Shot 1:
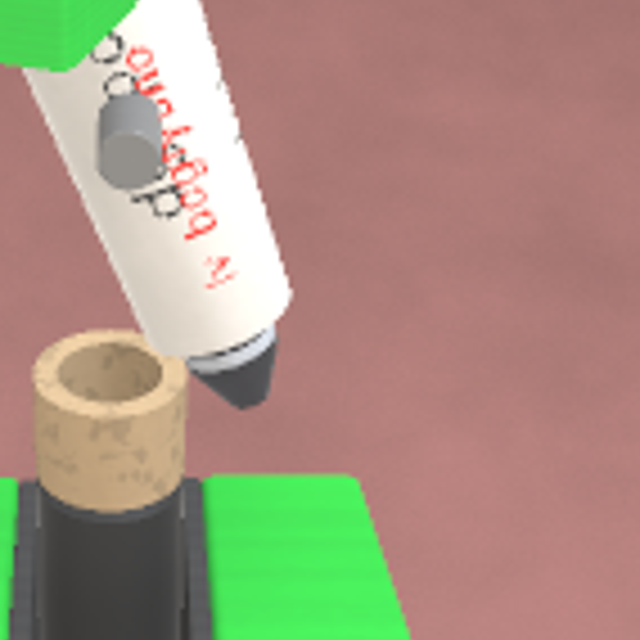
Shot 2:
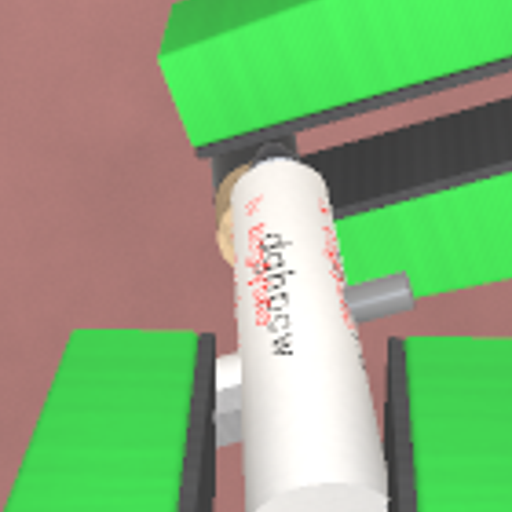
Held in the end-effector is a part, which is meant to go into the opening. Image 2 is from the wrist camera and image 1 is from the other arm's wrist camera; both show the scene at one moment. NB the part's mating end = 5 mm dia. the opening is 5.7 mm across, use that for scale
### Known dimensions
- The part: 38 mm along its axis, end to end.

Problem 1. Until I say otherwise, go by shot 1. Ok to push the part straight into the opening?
Not yet. Tilt the part's back end 20° right and 5° toward the camera, pivoting on its tip. Move the part 7.5 mm left and 2.8 mm away from the camera. Then push it straight in.
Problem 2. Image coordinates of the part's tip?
[250, 397]
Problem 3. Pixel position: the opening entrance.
[109, 372]
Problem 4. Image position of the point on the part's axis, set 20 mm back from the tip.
[121, 62]
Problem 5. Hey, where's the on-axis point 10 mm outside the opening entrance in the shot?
[109, 212]
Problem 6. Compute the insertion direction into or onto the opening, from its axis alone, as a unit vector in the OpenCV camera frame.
[0.00, 0.83, 0.55]
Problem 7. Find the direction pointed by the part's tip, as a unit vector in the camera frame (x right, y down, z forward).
[0.34, 0.83, 0.44]
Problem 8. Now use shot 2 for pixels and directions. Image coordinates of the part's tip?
[273, 151]
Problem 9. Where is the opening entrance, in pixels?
[266, 235]
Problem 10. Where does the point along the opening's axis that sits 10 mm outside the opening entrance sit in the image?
[274, 289]
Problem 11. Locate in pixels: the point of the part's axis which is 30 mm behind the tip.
[310, 438]
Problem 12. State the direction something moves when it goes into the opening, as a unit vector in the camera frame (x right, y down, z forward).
[-0.09, -0.46, 0.89]
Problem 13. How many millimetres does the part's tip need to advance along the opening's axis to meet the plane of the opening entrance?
0.5 mm
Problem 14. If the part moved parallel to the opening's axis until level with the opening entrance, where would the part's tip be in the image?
[272, 148]
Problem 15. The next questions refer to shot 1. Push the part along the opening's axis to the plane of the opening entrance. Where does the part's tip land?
[249, 405]
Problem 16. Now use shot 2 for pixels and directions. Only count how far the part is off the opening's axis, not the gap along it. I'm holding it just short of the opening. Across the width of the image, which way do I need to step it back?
To the left.
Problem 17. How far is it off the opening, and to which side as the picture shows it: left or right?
1.7 mm to the right
